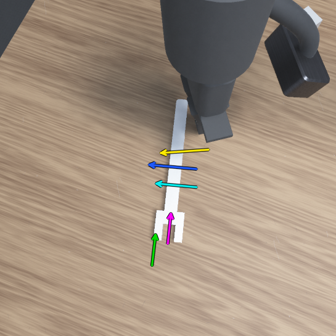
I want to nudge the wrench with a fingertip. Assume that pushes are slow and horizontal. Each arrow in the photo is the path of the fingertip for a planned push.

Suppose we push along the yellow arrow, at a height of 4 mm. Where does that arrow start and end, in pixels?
From (208, 149) to (161, 152)

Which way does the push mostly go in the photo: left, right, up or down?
left

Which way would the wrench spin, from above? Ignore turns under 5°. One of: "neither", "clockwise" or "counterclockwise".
counterclockwise
